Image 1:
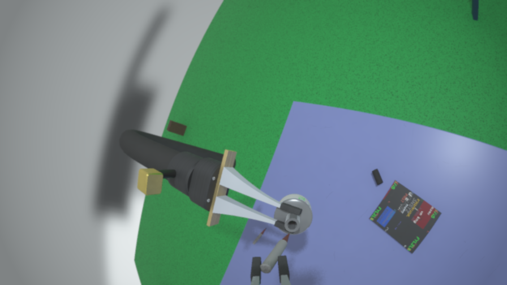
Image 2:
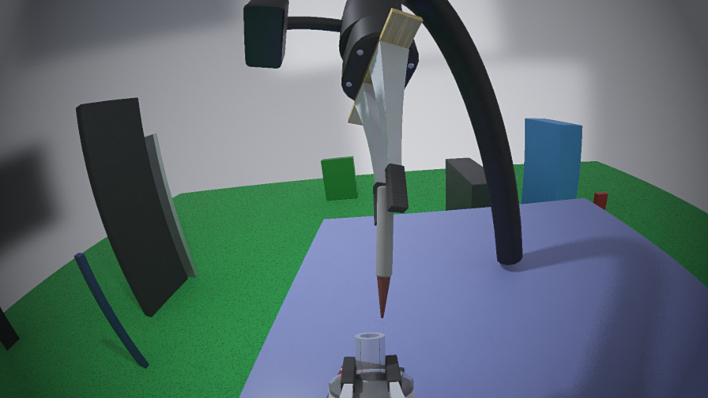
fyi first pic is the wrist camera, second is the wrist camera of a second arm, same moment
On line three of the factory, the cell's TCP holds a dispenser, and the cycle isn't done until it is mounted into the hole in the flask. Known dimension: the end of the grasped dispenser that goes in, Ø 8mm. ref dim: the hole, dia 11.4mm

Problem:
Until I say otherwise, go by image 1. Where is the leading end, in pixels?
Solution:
[288, 234]

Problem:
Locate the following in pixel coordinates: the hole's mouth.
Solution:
[292, 225]

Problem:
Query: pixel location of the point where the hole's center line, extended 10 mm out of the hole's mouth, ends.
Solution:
[291, 228]

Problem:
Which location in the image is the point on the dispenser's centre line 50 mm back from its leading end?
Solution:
[275, 254]

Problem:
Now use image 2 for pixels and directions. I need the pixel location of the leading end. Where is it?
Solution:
[382, 318]

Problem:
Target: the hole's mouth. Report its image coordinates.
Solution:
[369, 335]

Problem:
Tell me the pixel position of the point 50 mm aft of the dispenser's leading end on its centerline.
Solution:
[384, 232]

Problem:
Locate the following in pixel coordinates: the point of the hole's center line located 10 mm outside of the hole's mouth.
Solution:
[369, 319]

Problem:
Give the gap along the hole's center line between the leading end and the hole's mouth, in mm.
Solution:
11 mm

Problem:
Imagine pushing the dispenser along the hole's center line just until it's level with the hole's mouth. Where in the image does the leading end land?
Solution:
[382, 335]

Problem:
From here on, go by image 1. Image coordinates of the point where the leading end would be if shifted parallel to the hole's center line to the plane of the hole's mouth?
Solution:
[289, 230]

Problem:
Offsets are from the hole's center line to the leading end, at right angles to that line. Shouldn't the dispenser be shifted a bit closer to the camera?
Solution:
Yes

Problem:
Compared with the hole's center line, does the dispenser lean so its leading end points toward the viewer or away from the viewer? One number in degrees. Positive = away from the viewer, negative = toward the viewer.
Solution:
-2

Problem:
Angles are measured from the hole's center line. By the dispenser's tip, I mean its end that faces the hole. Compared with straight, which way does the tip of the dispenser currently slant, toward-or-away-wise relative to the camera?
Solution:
Toward the camera

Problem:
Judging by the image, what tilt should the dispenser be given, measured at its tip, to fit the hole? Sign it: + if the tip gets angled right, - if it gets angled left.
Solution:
-10°

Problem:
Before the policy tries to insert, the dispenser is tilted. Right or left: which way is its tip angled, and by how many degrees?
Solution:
Right, 10 degrees
